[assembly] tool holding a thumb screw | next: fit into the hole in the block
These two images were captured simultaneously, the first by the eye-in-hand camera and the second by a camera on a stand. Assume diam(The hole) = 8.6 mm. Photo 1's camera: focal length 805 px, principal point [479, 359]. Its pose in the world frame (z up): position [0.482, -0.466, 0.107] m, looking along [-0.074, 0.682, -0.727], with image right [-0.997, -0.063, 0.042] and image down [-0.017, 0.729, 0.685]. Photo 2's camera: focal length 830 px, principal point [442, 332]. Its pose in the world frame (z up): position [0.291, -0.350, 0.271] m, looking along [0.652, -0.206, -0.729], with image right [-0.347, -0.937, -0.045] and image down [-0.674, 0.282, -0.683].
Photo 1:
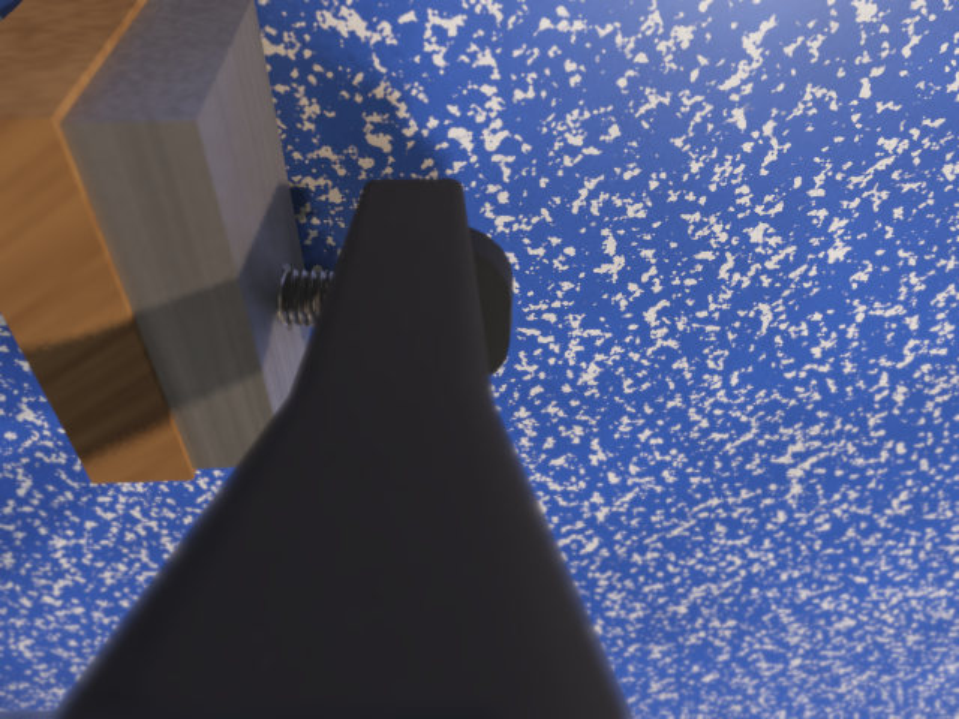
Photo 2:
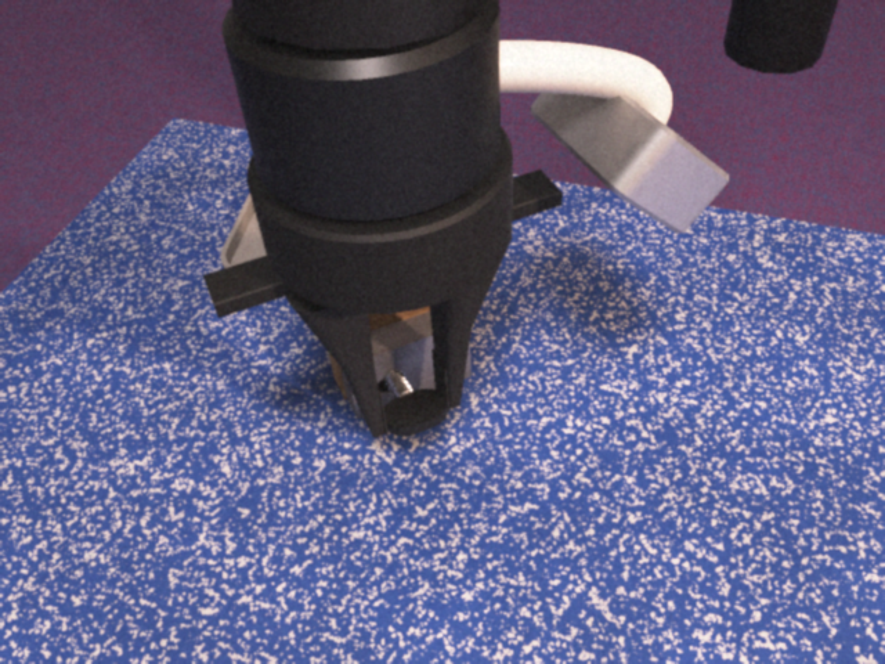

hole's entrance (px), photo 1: [288, 297]
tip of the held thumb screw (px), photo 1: [285, 297]
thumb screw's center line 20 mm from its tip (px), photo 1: [429, 306]
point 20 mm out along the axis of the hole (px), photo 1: [427, 293]
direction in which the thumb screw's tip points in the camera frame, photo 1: [-0.99, -0.07, 0.08]
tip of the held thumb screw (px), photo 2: [394, 377]
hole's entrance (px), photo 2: [386, 385]
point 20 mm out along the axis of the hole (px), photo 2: [405, 421]
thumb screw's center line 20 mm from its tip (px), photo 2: [412, 408]
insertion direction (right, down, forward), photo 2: [-0.41, -0.65, 0.64]
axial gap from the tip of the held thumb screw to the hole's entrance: 0.7 mm
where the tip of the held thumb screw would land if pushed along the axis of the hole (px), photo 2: [393, 376]
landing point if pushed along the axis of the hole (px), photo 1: [280, 297]
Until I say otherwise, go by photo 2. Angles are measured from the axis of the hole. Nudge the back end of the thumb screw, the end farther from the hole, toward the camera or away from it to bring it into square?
Away from it
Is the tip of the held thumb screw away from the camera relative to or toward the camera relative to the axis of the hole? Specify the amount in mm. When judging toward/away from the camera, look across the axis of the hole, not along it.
toward, 3.3 mm
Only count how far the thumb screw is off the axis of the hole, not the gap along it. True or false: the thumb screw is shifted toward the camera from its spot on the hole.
True
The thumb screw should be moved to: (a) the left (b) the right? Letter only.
a
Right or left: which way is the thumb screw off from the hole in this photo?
It's off to the right.
